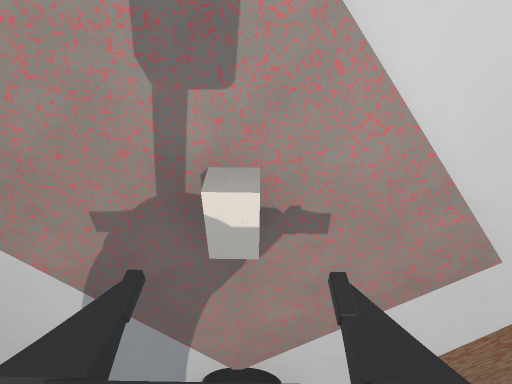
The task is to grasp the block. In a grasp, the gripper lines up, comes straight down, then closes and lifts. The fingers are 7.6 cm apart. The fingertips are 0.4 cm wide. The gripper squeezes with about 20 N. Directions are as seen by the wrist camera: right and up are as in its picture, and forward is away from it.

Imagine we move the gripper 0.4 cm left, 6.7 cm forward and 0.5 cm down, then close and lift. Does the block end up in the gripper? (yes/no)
no
